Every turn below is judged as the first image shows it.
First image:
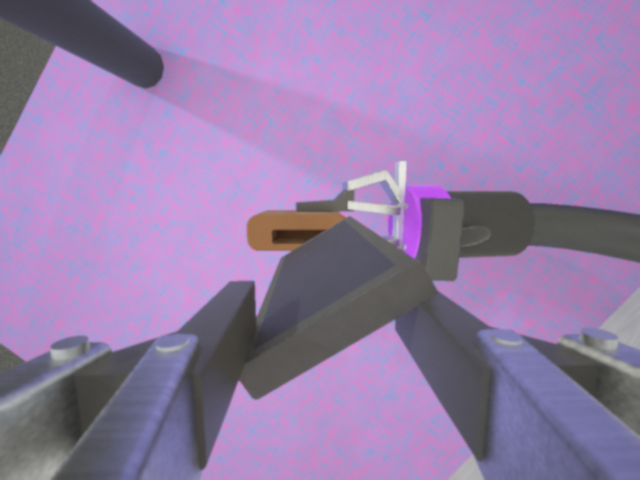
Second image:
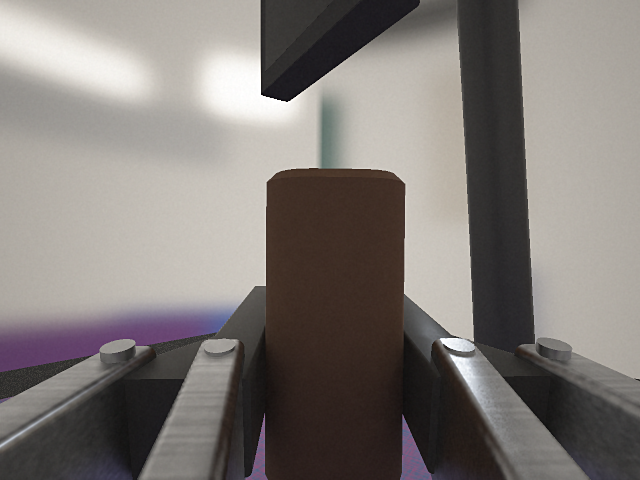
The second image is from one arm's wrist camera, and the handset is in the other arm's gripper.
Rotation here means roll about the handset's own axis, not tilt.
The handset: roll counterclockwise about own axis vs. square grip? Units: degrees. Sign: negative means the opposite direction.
31
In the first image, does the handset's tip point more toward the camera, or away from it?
away
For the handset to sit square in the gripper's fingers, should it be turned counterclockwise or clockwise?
clockwise
